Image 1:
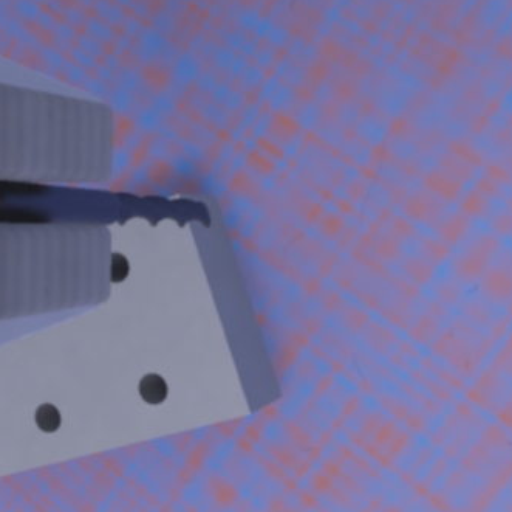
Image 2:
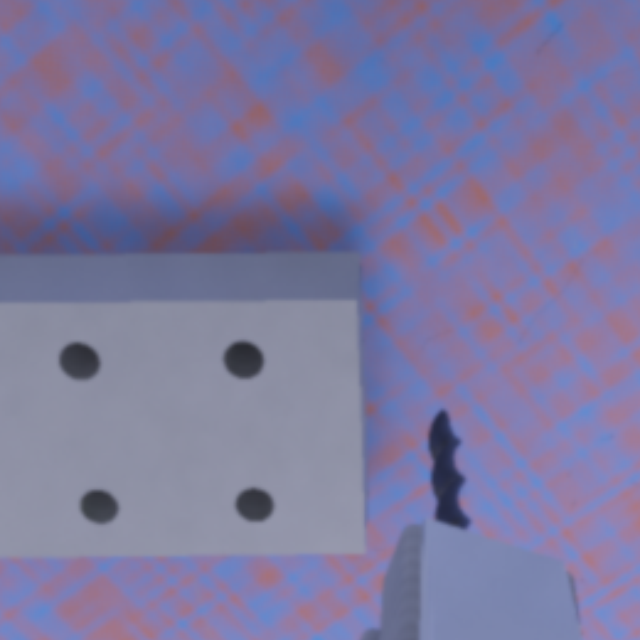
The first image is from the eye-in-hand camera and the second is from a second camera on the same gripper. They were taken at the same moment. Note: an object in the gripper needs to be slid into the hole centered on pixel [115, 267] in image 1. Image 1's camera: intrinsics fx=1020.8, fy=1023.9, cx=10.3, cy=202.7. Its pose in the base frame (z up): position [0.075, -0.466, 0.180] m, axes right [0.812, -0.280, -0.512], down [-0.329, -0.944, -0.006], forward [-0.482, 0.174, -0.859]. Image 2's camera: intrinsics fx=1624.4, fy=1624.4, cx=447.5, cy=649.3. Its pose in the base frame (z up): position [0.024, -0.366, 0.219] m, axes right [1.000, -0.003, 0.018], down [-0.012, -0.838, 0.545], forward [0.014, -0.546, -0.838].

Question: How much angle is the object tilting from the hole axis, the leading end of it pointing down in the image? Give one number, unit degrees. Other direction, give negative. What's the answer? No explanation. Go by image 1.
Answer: 1

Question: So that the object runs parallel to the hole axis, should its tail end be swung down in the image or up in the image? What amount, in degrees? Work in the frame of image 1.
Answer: 1 degree down

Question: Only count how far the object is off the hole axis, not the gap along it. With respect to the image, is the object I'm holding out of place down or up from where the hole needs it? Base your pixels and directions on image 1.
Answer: up

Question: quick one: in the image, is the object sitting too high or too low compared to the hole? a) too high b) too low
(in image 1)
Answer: a

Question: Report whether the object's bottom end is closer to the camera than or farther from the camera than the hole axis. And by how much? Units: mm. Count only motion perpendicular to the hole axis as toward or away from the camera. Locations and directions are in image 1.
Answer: 24.9 mm closer

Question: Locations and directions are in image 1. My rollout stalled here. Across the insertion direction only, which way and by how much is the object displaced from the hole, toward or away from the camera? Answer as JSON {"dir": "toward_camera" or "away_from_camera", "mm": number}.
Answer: {"dir": "toward_camera", "mm": 24.9}

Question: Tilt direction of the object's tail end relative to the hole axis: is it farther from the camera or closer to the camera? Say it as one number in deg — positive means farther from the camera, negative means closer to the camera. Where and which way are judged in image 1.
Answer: -1

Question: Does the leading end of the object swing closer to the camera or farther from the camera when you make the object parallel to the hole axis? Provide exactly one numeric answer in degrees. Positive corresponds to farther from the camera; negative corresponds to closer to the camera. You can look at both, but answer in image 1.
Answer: -1
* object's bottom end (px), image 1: (203, 214)
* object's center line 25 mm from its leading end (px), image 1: (135, 210)
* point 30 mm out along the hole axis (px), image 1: (29, 277)
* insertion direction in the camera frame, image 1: [0.51, 0.01, 0.86]
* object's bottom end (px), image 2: (443, 424)
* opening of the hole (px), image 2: (243, 360)
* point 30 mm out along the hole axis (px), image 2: (221, 462)
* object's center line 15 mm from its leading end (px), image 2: (448, 479)
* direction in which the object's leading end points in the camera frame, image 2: [-0.04, -0.53, 0.85]
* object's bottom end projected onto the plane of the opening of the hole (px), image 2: (440, 351)
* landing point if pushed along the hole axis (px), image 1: (251, 214)
